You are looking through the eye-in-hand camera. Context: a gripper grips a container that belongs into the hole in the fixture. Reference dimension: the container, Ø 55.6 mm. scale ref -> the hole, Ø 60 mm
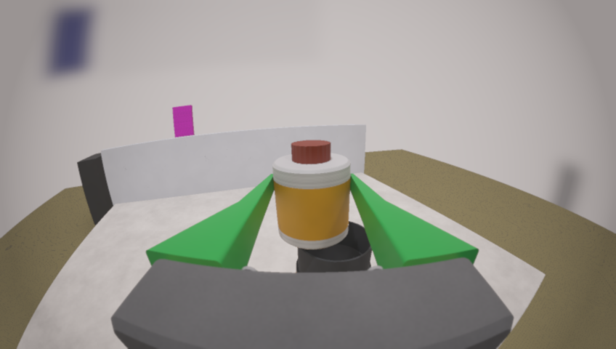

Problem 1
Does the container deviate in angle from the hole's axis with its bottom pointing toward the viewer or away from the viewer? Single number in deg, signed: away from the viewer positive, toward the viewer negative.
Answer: -0.3
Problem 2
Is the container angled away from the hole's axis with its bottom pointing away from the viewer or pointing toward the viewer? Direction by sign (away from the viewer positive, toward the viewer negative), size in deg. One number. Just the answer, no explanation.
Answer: -0.3
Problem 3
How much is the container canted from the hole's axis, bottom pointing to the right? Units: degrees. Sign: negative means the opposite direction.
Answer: 1.3
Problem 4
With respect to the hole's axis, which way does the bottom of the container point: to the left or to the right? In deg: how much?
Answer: 1.3° right
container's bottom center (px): (313, 230)
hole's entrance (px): (335, 237)
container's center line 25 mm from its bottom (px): (312, 202)
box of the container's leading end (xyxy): [281, 215, 345, 249]
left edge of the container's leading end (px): (281, 229)
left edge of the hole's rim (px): (299, 236)
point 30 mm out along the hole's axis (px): (336, 204)
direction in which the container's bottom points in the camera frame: [0.03, 0.95, 0.30]
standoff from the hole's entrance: 8 mm
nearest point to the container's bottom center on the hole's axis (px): (335, 229)
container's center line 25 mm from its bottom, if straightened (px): (313, 202)
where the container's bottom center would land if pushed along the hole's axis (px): (313, 238)
